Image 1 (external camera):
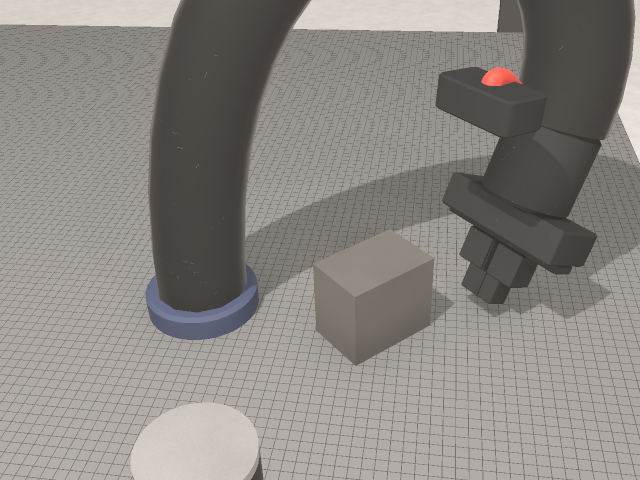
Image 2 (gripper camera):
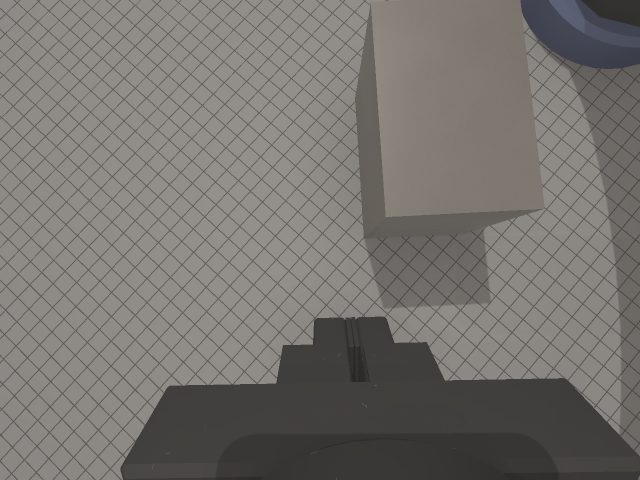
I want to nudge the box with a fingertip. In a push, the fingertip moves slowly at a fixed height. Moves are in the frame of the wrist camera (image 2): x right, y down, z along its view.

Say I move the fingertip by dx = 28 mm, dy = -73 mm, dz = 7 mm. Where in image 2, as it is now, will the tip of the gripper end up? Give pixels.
(410, 173)

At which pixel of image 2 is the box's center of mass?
(426, 139)

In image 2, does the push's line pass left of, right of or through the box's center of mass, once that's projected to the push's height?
Through it

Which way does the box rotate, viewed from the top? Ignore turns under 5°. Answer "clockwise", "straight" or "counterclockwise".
straight

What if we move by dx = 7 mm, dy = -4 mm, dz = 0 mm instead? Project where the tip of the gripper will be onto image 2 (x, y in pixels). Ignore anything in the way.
(366, 326)
